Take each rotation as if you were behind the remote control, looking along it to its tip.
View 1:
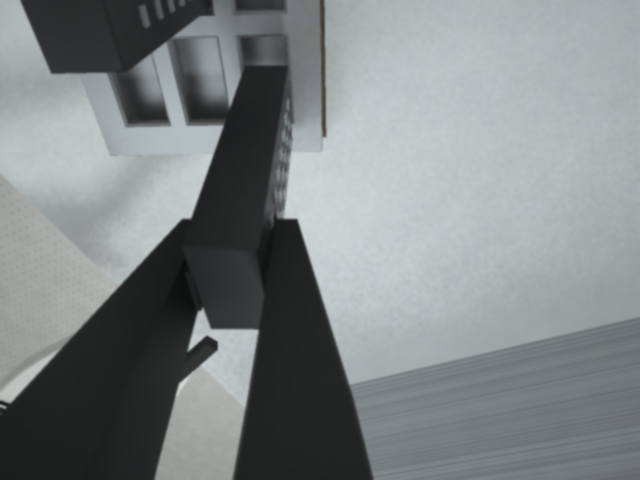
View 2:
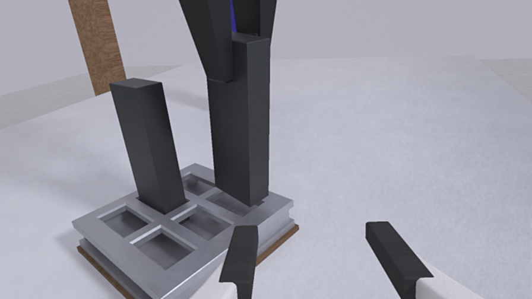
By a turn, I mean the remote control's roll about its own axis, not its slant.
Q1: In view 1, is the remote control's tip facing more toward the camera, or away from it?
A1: Away
